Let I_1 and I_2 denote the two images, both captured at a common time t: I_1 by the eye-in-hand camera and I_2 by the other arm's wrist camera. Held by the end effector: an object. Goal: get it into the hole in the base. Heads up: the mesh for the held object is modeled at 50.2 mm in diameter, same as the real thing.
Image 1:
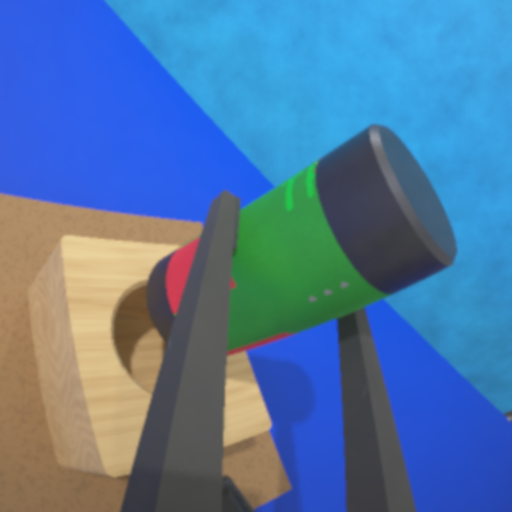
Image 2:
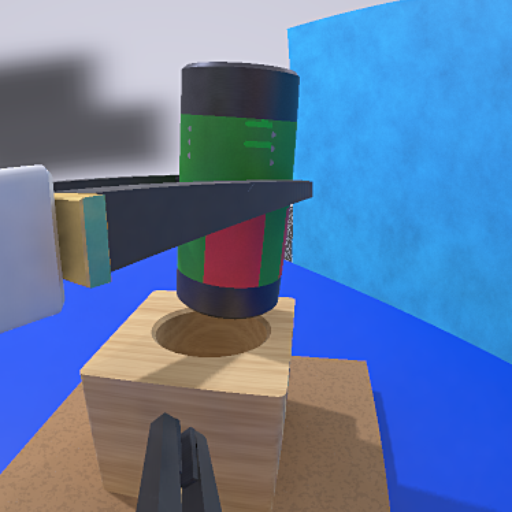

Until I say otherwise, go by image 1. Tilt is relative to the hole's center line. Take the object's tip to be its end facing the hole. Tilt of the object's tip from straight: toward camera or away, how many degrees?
Toward, 4°

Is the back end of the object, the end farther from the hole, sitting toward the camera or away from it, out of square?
Away from it

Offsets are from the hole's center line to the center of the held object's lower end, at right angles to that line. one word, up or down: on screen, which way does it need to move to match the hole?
down

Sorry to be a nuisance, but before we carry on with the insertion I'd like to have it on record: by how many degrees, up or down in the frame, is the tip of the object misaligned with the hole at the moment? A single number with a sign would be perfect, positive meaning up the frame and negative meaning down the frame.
+5°

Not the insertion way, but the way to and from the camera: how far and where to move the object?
9.3 mm closer to the camera

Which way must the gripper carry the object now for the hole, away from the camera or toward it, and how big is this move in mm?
Toward the camera, 9.3 mm.

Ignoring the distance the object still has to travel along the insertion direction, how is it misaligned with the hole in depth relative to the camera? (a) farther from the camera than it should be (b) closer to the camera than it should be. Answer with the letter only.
a
